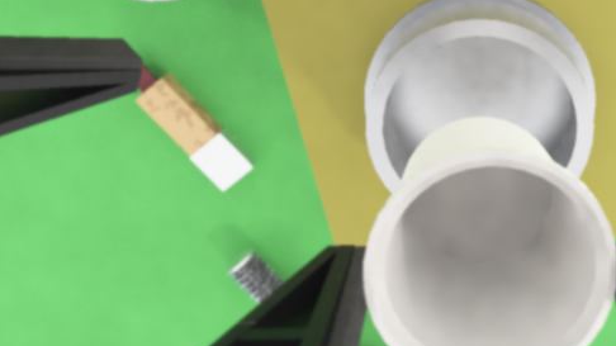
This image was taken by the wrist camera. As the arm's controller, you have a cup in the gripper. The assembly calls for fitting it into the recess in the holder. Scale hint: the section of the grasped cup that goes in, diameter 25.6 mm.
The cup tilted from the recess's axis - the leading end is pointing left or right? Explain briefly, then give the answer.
Leading end at (479, 192)
30 mm back along its center line: (490, 260)
If it were straight, that would be at (479, 286)
The difference has a component of 11.1 px right
At about 7.47 px/mm, that's 11.1 / 7.47 = 1.5 mm
Its rear end leans asin(1.5 / 30) = 3° that way, so its leading end points left
Final answer: Left
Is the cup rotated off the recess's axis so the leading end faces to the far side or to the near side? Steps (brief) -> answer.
If it were straight, the cup would be seen about 25° from end-on
It's seen about 18° from end-on
Its rear end leans 25 - 18 = 7° to the near side, so its leading end points to the far side
Final answer: Far side
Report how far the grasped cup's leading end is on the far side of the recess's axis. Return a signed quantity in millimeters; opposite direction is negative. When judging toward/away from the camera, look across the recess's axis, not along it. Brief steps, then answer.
Leading end at (479, 192), recess at (480, 130)
Gap along the axis ≈ 20.0 mm
Pushed straight in, it lands at (480, 147)
Its miss has a component of 17.3 px to the far side
Scale that way ≈ 5.05 px/mm
Offset = 17.3 / 5.05 = 3.4 mm
Final answer: 3.4
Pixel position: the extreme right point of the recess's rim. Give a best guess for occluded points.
(577, 130)
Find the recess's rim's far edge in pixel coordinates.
(479, 218)
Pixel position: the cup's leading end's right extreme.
(556, 191)
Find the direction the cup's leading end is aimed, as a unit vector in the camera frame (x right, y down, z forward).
[-0.09, -0.20, 0.97]
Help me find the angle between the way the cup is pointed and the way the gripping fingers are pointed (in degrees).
8
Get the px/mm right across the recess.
5.4
